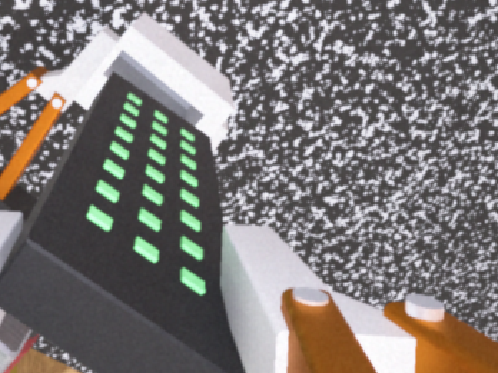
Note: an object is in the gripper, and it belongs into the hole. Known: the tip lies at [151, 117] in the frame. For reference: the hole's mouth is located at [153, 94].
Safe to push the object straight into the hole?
No. Tilt the object's back end 2° left, pivoting on its tip. Turn it 4° clockwise, as seen from its back end. Shift the object 2.0 mm left and 1.6 mm up in the image. Then push it straight in.
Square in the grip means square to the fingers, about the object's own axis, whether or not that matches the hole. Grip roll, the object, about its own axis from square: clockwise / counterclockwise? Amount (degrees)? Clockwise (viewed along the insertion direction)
Clockwise, 31°
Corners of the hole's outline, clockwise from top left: [122, 49], [205, 115], [183, 139], [102, 74]
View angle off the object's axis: 18°
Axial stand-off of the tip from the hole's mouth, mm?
Can't tell exactly from nearly end-on: probably 22 to 47 mm. A side view would settle it.
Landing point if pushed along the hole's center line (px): [157, 98]
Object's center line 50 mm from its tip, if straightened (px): [135, 167]
